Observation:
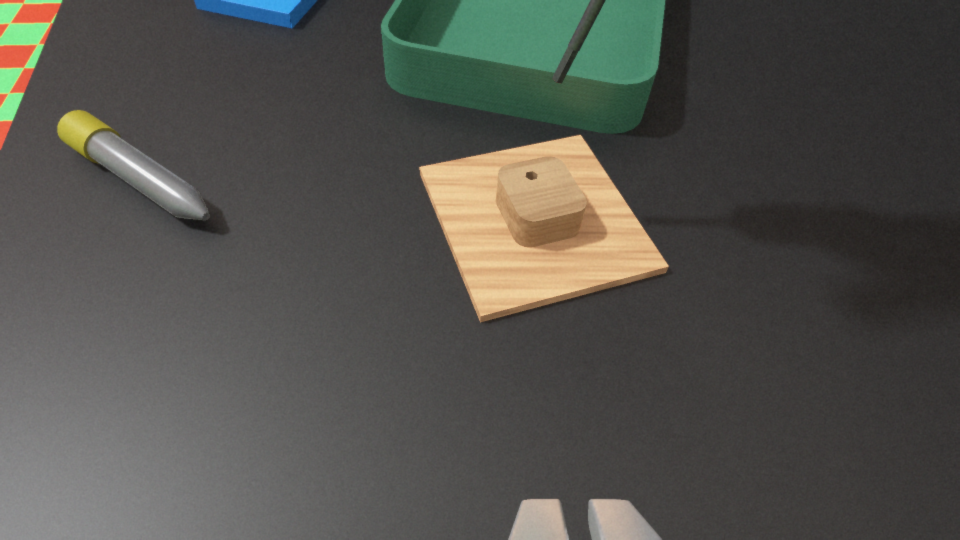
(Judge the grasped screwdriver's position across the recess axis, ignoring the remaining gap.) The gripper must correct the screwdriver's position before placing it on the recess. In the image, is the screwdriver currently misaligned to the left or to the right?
To the right
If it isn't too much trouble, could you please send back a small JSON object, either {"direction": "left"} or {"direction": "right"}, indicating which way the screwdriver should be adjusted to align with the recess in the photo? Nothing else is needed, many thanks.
{"direction": "left"}
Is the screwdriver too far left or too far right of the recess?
right
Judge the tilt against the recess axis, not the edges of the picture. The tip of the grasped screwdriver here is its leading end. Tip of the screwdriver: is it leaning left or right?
Left.
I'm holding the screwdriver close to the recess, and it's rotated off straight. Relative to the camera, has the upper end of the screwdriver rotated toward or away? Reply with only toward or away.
away
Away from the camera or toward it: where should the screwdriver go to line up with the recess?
Toward it
